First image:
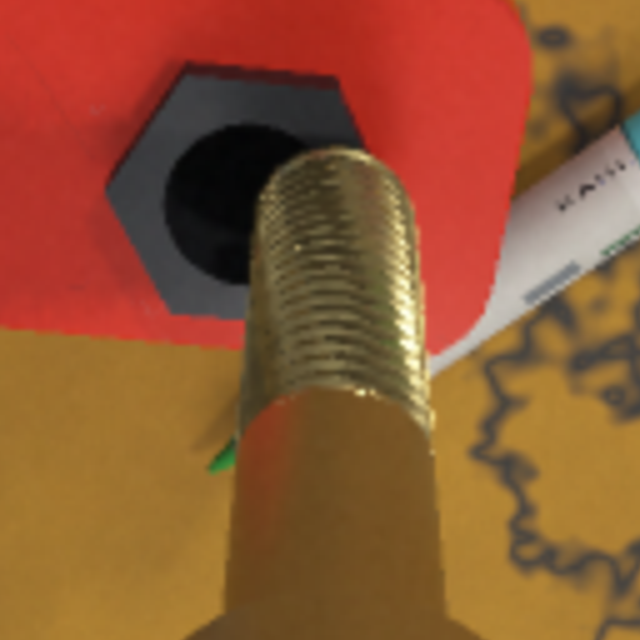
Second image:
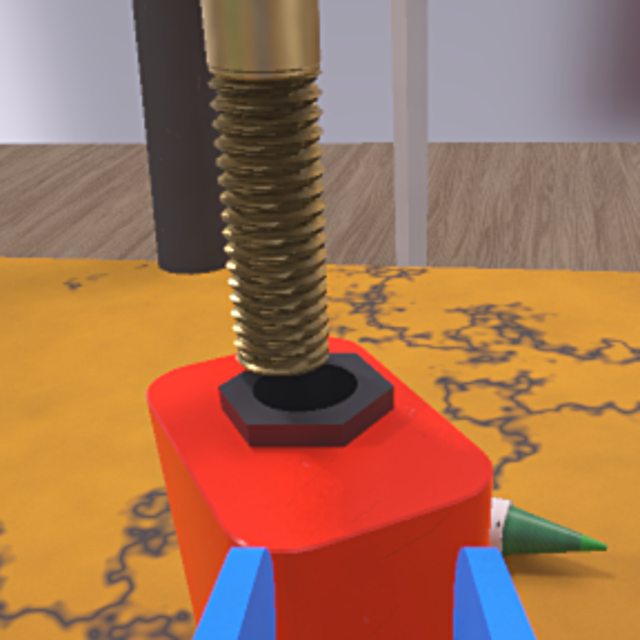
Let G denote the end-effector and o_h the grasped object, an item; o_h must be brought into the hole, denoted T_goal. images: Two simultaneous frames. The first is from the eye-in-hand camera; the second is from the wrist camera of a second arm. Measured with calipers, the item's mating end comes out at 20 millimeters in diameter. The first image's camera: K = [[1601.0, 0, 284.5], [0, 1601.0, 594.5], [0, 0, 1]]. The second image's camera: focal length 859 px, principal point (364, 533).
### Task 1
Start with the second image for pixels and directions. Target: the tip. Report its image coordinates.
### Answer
(283, 357)
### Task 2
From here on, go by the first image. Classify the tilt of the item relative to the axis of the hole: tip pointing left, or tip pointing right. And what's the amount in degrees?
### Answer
Right, 1°
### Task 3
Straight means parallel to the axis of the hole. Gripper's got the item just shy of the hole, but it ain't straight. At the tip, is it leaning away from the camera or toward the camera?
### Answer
Toward
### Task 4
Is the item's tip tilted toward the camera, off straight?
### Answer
Yes.
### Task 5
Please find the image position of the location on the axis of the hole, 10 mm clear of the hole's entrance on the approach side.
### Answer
(248, 241)
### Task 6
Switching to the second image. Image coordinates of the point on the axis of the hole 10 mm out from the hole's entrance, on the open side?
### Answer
(300, 340)
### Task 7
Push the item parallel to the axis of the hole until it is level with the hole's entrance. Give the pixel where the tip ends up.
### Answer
(284, 366)
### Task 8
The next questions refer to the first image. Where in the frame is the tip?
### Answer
(335, 219)
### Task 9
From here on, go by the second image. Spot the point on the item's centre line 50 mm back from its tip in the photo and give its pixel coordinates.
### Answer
(266, 94)
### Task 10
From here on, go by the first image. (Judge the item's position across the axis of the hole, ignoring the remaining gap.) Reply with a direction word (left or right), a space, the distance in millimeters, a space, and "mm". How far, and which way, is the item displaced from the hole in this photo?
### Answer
right 10.5 mm
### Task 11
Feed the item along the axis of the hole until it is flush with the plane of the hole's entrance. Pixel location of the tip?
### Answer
(334, 212)
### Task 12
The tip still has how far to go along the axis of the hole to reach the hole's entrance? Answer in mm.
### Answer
2.1 mm
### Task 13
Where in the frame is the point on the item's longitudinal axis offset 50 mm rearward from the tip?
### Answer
(334, 445)
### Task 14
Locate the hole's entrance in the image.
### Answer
(249, 207)
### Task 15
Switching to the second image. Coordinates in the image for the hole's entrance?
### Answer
(305, 386)
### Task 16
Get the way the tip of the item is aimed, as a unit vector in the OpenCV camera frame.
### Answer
[0.00, 0.80, 0.61]
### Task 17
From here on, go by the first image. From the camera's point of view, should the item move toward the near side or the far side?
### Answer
Toward the near side.
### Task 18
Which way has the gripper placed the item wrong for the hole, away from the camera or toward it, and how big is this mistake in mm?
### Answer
Away from the camera, 0.7 mm.
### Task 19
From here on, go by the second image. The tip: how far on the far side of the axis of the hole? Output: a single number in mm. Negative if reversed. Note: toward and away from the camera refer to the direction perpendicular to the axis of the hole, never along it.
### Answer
9.8
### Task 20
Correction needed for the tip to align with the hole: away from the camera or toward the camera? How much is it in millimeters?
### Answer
Toward, 9.8 mm
